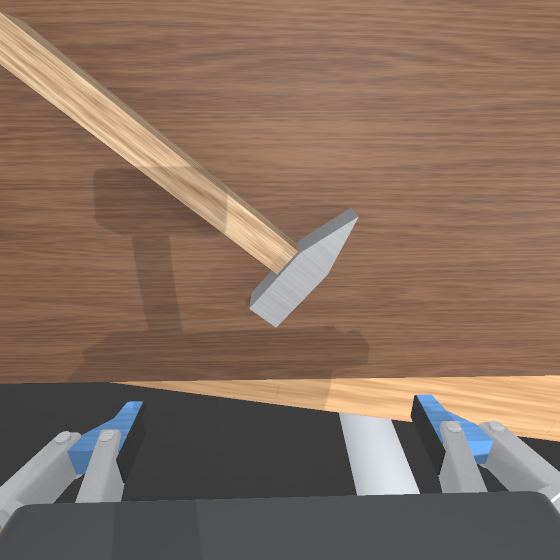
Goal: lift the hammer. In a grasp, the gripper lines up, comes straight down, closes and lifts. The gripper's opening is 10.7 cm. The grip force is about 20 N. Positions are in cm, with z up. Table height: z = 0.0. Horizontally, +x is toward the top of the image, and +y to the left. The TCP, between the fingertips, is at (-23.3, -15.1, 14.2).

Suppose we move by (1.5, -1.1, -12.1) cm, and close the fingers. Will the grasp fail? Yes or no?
No

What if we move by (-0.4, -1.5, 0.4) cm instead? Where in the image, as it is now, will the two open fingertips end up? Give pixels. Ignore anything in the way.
(182, 427) and (451, 420)

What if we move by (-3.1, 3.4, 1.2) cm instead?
(66, 493) and (327, 486)

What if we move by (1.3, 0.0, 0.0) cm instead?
(142, 386) and (417, 379)

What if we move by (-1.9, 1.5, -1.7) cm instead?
(135, 414) and (361, 409)

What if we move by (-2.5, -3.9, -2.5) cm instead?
(251, 411) and (463, 406)

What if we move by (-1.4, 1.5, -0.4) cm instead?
(120, 429) and (368, 423)

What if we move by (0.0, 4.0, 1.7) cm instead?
(20, 450) and (319, 442)
